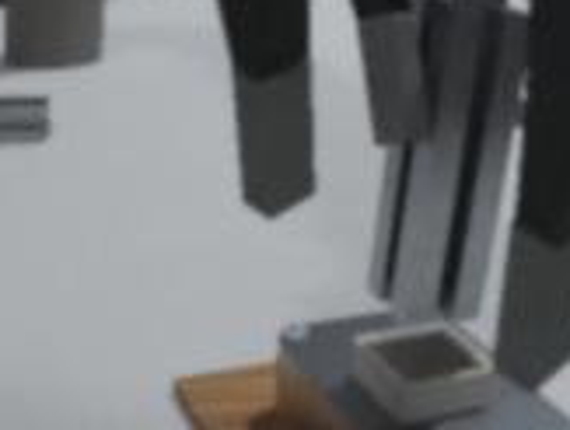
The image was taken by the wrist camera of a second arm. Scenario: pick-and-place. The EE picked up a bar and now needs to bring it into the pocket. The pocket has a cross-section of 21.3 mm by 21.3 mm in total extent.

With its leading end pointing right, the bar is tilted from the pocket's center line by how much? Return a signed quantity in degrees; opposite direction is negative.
-4
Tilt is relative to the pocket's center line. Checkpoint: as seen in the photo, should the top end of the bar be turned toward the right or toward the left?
left
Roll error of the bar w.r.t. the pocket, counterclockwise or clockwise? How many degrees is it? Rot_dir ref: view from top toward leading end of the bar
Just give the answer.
clockwise, 1 degree
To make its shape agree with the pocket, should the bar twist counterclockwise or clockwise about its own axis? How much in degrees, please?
counterclockwise, 1 degree
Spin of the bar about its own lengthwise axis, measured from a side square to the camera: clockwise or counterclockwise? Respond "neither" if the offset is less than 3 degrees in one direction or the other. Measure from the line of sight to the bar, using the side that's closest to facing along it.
counterclockwise
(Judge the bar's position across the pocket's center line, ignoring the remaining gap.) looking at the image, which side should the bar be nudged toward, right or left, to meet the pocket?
right
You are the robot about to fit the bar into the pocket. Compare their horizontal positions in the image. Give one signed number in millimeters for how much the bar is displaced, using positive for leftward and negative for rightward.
+2 mm
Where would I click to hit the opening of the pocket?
(425, 352)
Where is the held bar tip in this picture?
(421, 304)
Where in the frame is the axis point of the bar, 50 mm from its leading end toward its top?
(455, 101)
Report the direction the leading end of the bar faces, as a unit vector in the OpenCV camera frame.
[-0.12, 0.88, 0.45]
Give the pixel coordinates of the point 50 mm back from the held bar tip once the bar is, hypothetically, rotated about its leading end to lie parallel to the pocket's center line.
(440, 98)
